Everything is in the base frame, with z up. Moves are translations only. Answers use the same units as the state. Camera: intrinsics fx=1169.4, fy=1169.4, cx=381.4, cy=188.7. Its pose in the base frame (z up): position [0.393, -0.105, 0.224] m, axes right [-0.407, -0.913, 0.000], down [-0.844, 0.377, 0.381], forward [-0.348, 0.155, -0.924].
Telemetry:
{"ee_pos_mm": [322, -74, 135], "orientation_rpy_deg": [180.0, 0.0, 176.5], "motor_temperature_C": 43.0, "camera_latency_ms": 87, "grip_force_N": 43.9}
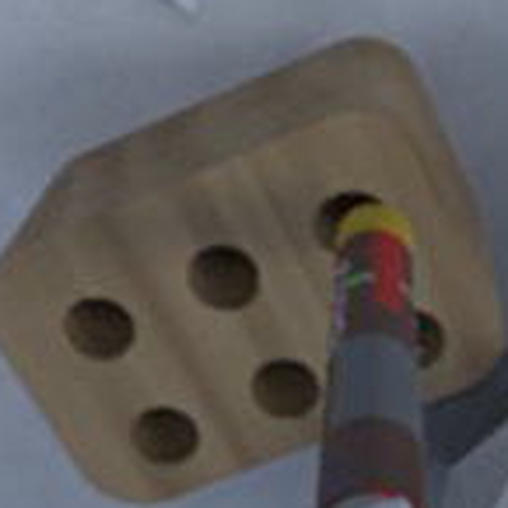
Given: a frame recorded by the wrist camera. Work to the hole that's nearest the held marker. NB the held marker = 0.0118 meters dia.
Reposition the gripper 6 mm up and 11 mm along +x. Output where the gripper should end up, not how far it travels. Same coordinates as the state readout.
[333, -74, 141]
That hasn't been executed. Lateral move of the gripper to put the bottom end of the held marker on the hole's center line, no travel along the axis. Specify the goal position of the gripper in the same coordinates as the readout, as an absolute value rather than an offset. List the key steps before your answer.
Now at [322, -74, 135]
Move by [0, 4, 0]
x: 322 + 0 = 322
y: -74 + 4 = -70
z: 135 + 0 = 135
So: [322, -70, 135]
